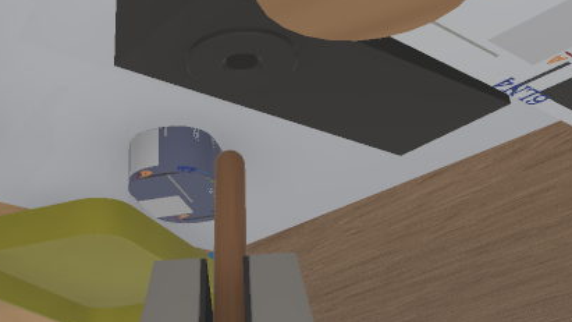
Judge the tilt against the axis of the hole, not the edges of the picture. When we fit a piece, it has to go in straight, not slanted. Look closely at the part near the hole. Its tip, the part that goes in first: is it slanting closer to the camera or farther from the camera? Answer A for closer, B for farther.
B
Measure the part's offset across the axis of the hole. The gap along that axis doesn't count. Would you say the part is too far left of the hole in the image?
Yes
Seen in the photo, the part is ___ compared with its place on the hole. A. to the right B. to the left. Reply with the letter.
B
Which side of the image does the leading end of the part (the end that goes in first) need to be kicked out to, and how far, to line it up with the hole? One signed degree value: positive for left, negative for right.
2°
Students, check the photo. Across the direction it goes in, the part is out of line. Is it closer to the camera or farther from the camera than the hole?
Farther
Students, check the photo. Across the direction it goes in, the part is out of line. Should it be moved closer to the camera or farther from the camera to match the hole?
Closer
